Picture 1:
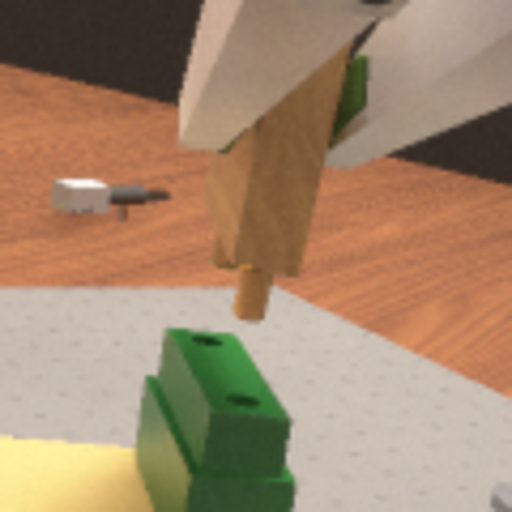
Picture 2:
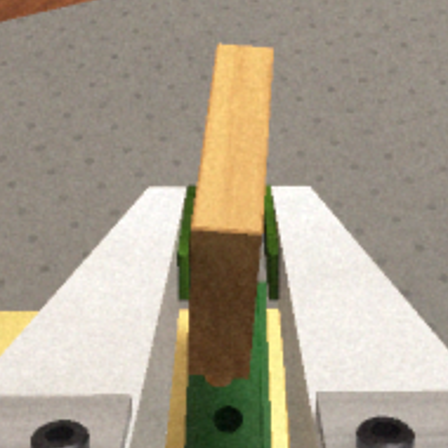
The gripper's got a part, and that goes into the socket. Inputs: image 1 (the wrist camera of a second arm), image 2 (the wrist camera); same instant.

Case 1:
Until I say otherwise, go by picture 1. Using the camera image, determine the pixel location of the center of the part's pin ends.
(235, 291)
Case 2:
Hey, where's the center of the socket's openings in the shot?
(224, 369)
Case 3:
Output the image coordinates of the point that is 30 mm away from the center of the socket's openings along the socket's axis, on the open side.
(252, 191)
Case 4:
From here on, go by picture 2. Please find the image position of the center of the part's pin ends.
(226, 303)
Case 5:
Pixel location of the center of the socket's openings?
(227, 345)
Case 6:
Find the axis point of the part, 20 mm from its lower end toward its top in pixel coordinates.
(230, 231)
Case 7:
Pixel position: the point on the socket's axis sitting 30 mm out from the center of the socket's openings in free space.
(226, 244)
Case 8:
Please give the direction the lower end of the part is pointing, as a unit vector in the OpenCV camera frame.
[-0.05, 0.79, 0.62]
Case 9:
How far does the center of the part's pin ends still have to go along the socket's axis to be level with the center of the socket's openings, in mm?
13.4 mm
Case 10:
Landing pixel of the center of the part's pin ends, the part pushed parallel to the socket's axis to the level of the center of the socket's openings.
(226, 346)
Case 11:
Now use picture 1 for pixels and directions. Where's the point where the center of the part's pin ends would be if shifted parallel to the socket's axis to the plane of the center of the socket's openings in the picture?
(223, 369)
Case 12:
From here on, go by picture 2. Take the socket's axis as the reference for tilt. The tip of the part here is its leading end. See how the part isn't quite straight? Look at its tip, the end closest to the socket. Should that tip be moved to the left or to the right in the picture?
Right
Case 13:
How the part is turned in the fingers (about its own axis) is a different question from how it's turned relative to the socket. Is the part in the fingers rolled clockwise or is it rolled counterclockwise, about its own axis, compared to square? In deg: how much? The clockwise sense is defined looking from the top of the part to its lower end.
4.2 degrees clockwise
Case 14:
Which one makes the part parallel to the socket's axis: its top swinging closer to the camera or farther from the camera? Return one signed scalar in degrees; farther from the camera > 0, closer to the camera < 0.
0.4
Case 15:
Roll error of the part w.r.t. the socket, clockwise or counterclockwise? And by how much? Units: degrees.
4.2 degrees clockwise
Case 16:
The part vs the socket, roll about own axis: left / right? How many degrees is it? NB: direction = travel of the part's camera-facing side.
4.2 degrees left
